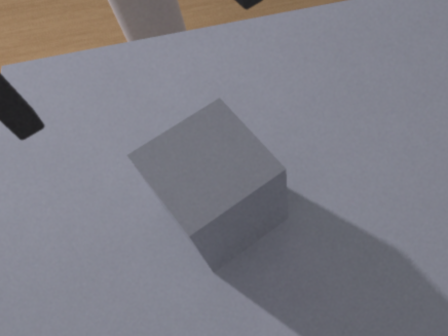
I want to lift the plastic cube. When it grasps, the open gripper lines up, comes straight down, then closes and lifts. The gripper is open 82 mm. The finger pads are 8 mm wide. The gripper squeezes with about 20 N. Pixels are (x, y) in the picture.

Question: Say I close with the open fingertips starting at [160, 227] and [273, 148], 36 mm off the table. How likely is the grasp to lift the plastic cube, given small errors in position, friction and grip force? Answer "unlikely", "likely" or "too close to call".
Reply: likely
